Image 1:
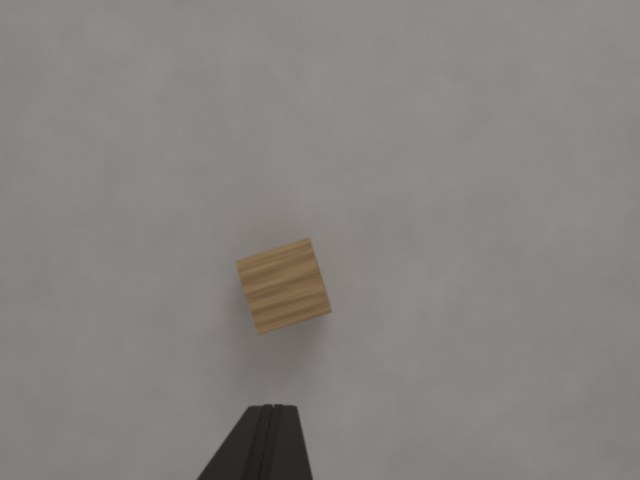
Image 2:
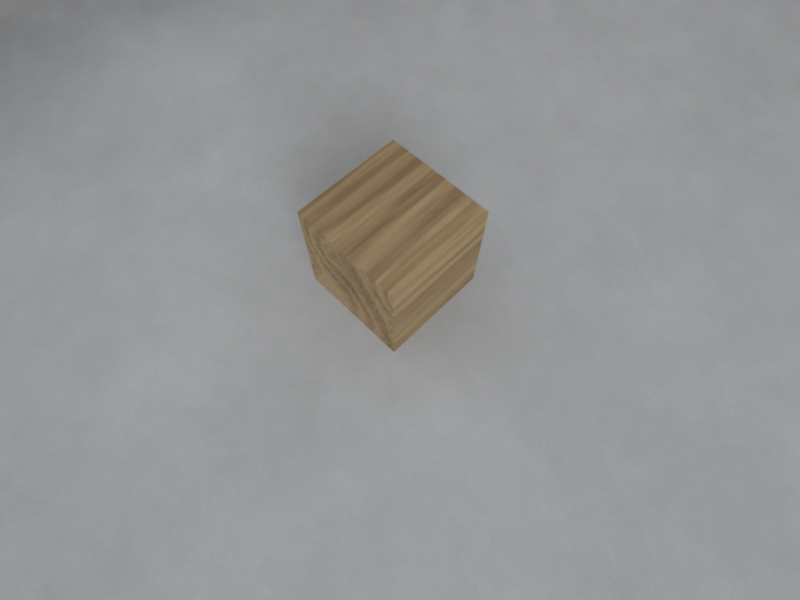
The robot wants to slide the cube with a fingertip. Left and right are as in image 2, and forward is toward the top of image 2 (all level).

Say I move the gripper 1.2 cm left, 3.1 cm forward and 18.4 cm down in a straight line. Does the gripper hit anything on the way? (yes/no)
no
